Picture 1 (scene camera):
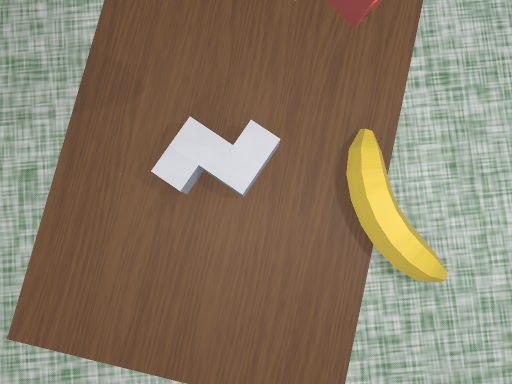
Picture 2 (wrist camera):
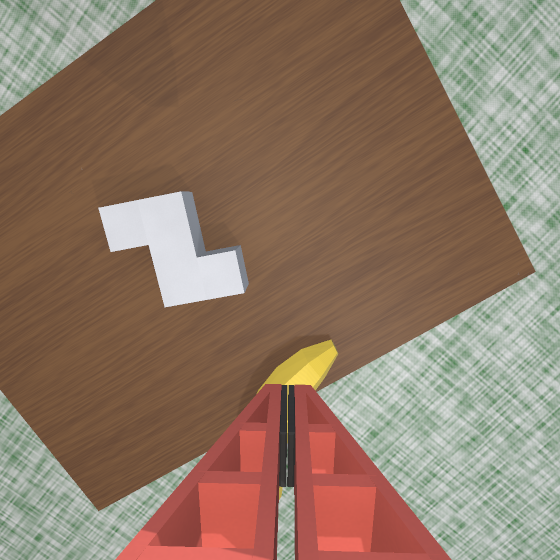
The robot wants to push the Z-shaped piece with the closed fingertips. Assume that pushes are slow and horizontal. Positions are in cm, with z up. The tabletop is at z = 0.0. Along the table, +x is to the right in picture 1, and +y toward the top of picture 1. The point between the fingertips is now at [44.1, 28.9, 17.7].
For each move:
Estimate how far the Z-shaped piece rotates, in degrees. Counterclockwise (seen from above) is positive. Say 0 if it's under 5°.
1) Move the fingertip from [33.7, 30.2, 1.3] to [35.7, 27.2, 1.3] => 0
